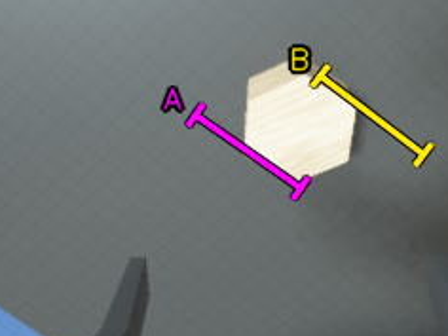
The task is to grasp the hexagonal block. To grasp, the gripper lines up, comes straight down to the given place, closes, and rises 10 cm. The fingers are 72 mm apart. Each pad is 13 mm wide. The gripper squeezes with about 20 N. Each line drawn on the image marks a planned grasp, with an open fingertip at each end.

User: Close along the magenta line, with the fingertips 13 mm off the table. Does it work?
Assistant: No
